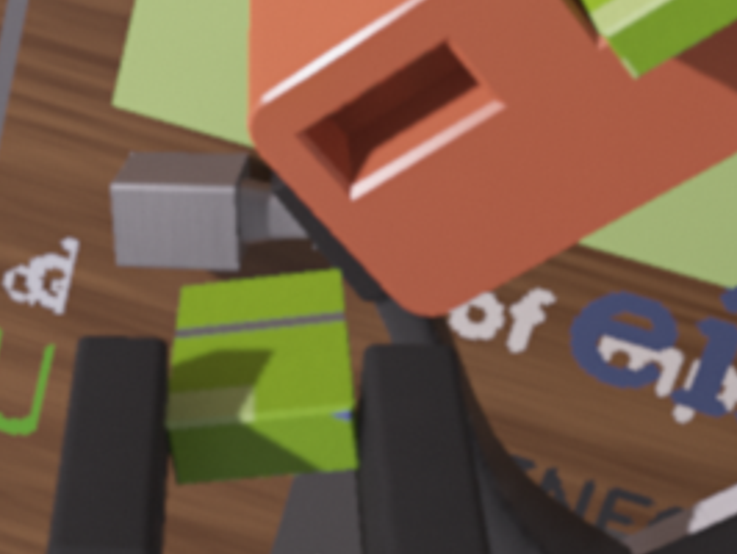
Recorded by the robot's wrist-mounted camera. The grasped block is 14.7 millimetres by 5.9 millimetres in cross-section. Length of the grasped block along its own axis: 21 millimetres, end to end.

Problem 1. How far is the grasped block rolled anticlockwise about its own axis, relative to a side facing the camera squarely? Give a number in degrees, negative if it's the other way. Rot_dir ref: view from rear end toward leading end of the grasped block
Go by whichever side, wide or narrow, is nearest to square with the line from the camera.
9
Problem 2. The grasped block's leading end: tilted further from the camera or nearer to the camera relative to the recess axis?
further
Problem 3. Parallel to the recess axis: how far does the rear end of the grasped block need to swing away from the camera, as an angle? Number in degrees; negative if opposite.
10
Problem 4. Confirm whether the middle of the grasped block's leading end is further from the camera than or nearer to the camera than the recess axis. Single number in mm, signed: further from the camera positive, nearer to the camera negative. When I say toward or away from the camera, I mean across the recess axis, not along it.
8
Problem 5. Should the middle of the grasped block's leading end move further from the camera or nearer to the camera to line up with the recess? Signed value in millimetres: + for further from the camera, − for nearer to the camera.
-8
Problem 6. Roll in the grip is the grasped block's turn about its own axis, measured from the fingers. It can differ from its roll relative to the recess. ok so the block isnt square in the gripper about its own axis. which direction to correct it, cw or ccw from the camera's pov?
cw
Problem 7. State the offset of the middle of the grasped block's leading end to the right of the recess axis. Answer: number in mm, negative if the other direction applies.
-14
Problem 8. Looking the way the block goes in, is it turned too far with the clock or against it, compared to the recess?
With it
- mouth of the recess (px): (398, 120)
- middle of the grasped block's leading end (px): (264, 304)
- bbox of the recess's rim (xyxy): [303, 44, 495, 191]
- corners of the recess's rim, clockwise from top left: (303, 136), (446, 44), (495, 104), (353, 191)
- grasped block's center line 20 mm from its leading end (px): (263, 437)
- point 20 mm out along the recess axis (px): (420, 245)
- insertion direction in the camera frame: [0.05, -0.46, 0.89]
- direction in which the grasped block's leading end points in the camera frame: [0.06, -0.29, 0.95]
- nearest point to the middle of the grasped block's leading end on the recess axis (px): (417, 223)
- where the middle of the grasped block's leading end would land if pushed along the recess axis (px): (264, 196)
